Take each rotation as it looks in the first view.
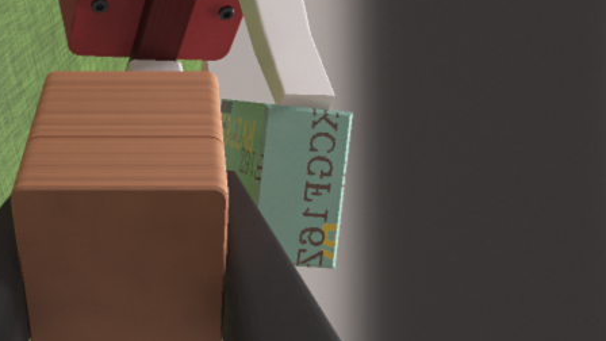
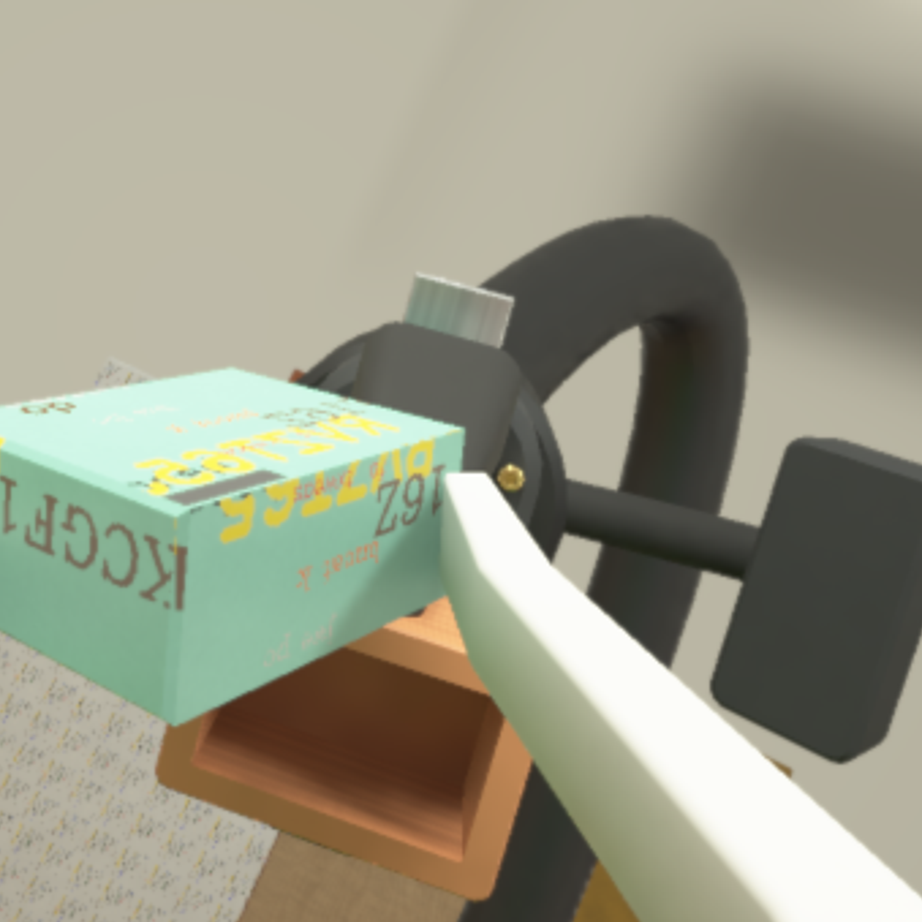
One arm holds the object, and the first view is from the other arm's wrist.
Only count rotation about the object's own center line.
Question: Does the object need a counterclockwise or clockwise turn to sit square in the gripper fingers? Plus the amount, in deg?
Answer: Clockwise, 5.6°
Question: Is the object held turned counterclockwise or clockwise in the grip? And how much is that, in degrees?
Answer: Counterclockwise, 5.6°
